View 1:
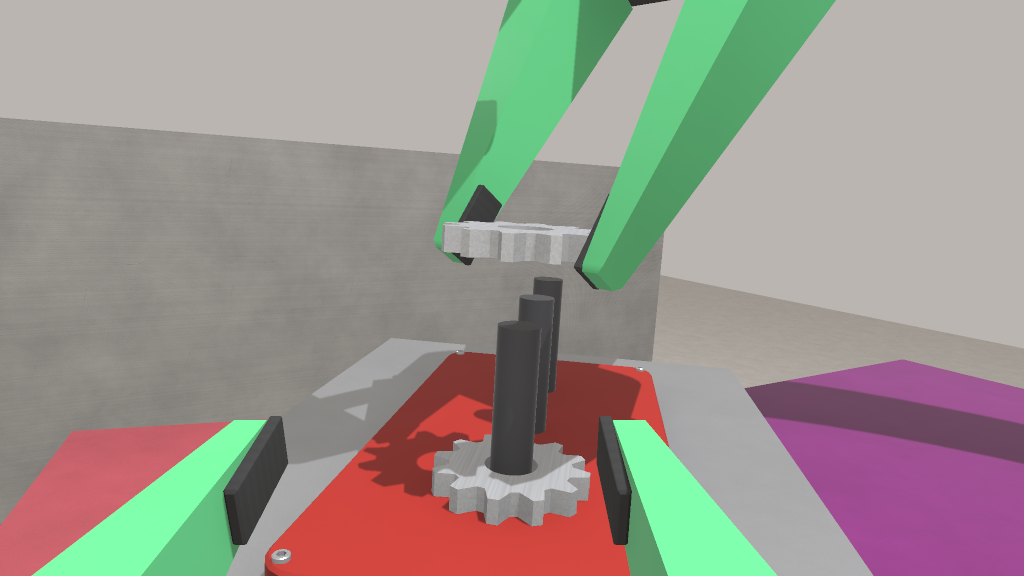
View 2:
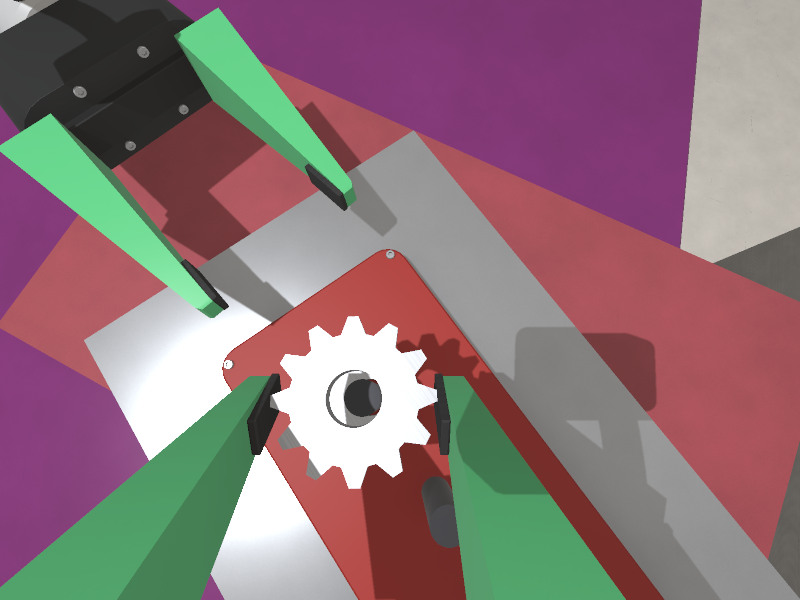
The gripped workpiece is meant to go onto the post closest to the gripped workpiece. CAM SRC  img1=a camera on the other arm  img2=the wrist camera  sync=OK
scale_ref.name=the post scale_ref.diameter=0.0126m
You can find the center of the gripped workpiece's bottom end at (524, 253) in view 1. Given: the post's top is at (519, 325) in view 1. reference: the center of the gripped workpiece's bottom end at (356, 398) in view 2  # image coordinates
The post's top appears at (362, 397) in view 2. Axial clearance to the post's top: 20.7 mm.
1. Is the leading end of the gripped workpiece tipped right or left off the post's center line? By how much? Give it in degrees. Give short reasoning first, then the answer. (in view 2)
Leading end at (356, 398)
10 mm back along its center line: (352, 398)
If it were straight, that would be at (352, 398)
The difference has a component of 0.0 px left
At about 3.67 px/mm, that's 0.0 / 3.67 = 0.0 mm
Its tail end leans asin(0.0 / 10) = 0° that way
Answer: 0 degrees
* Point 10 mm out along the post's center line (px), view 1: (521, 290)
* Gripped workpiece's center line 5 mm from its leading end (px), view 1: (525, 235)
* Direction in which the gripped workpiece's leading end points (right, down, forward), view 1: [-0.06, 0.99, 0.16]
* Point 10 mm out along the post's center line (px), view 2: (359, 397)
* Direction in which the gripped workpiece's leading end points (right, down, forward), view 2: [0.00, 0.24, 0.97]
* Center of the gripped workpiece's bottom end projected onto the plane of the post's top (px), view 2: (362, 397)
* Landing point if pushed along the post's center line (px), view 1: (519, 325)
